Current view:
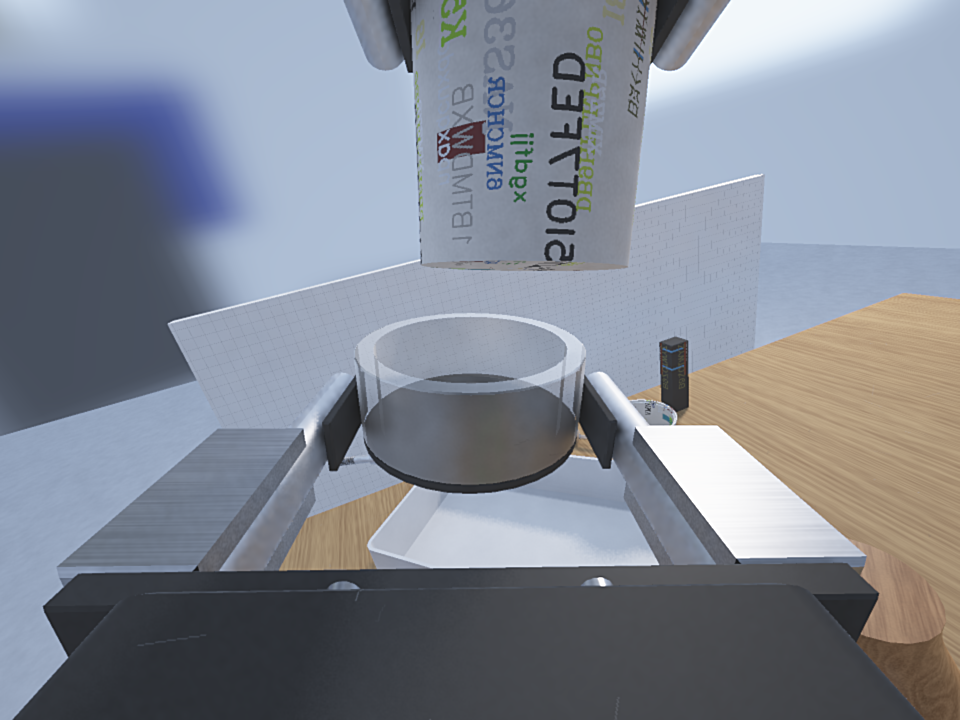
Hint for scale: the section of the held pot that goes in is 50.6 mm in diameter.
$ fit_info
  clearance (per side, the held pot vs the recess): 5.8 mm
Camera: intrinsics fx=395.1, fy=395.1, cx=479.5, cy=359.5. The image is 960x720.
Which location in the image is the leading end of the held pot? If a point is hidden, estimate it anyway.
(521, 267)
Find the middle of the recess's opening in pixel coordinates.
(470, 342)
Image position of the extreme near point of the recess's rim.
(463, 383)
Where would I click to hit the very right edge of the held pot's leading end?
(622, 268)
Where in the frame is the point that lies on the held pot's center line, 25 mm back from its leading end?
(525, 160)
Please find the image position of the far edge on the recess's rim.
(475, 316)
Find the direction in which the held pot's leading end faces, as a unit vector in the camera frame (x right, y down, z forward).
[-0.01, 0.98, 0.18]
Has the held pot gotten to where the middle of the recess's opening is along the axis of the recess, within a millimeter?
no
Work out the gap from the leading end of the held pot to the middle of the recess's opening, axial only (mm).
27.8
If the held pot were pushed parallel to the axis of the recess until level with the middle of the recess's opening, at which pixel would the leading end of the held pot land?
(517, 368)
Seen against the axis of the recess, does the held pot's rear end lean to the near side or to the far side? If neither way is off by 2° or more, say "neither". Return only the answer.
far side
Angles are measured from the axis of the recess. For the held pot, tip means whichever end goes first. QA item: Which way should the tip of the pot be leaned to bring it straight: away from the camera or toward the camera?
The tip should be leaned 11° away from the camera.
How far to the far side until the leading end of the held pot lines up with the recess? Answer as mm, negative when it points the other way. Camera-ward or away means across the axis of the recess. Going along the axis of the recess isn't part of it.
20.7
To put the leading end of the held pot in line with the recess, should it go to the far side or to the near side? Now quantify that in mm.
20.7 mm to the far side
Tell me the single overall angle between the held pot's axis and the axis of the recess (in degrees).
11
